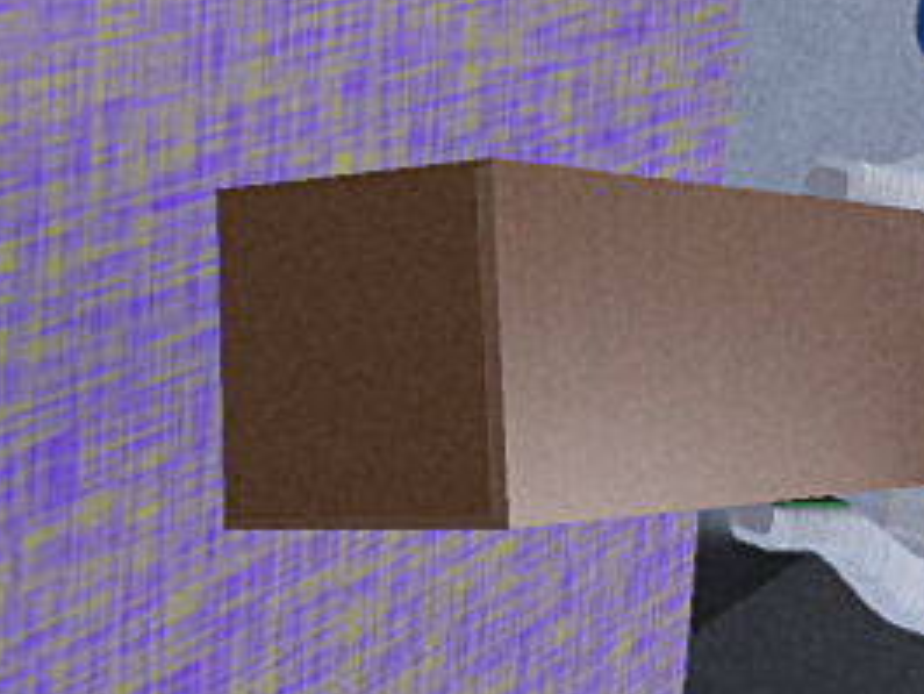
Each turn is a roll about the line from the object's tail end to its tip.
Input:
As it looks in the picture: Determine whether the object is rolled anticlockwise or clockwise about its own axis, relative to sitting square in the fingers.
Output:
Anticlockwise
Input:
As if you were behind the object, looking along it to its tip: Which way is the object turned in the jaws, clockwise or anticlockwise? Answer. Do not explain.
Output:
Clockwise
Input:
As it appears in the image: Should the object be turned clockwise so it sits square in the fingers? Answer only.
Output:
Yes
